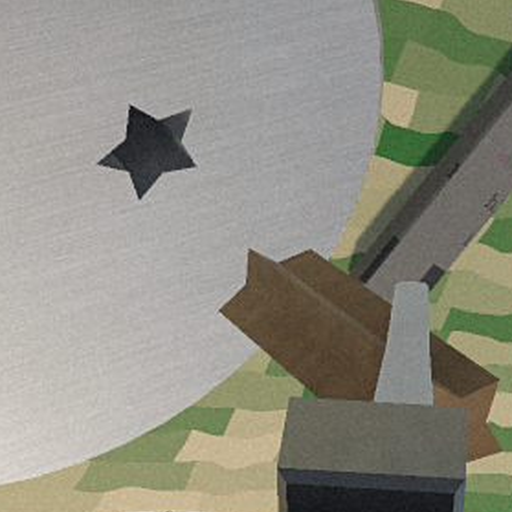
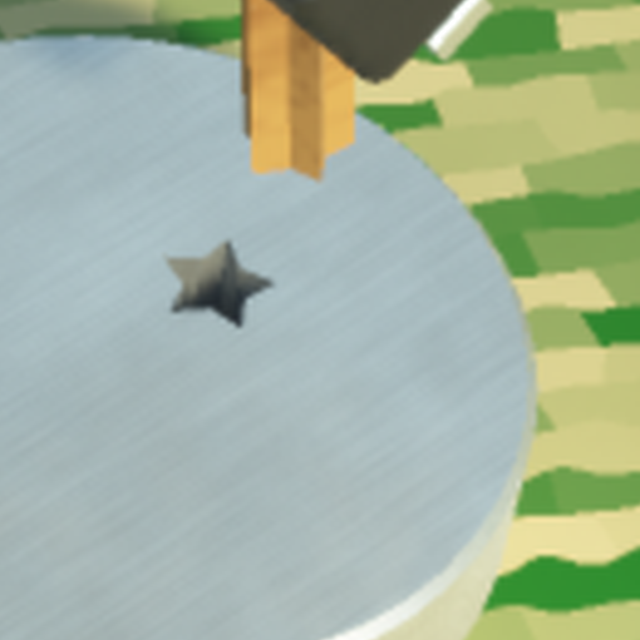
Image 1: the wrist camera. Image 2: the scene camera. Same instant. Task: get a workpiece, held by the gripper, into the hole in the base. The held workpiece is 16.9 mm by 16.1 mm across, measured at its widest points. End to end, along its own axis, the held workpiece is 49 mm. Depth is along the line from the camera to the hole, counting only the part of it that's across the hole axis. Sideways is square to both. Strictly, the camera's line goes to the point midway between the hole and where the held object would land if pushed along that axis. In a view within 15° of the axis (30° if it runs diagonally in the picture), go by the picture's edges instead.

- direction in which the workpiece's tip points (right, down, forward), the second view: [0.08, 0.79, 0.61]
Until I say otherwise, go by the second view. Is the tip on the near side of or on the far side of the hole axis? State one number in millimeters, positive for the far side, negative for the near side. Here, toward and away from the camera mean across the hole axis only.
-2
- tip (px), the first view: (271, 293)
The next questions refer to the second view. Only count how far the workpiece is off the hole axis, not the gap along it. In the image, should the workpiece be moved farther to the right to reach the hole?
No
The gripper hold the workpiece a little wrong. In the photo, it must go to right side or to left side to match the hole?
Left side
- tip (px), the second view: (295, 148)
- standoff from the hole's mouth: 36 mm
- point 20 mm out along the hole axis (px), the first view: (203, 207)
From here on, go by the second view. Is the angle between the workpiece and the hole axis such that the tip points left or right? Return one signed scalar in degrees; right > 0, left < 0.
9
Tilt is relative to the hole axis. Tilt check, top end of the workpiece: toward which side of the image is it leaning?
Left
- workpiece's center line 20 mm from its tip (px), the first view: (336, 344)
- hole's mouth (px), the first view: (151, 149)
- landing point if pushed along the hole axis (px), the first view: (174, 183)
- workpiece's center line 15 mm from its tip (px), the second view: (294, 68)
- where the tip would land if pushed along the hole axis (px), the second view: (266, 304)
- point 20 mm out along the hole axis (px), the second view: (231, 197)
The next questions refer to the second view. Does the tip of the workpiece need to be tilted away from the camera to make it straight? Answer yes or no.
yes
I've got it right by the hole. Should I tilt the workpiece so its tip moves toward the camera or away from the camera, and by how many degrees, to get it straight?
Tip away from the camera, 7°
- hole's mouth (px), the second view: (216, 283)
